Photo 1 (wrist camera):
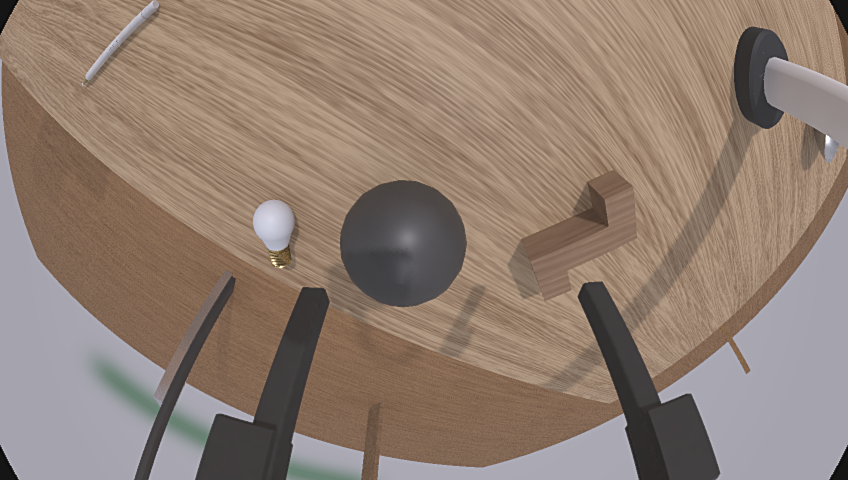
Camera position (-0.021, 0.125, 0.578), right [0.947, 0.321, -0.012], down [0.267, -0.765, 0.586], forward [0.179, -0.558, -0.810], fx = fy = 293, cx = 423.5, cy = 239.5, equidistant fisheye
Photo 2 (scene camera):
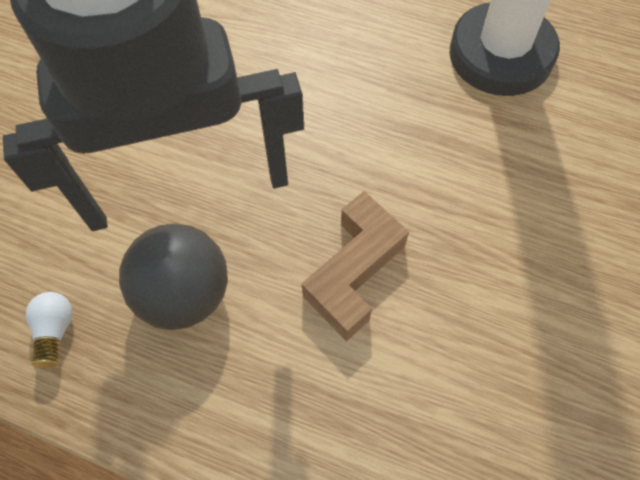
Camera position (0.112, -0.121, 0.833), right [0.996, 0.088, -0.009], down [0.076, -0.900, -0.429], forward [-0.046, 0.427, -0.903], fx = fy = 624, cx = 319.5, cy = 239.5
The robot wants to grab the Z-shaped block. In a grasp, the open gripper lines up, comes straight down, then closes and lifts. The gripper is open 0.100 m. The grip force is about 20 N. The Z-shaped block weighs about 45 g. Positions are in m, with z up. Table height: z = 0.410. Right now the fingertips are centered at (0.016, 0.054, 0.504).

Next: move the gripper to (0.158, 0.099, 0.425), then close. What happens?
It's held firmly, and lifts cleanly.

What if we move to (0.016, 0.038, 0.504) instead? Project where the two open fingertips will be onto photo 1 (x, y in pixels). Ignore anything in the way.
(324, 319) and (558, 315)

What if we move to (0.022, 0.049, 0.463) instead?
(359, 247) and (554, 244)
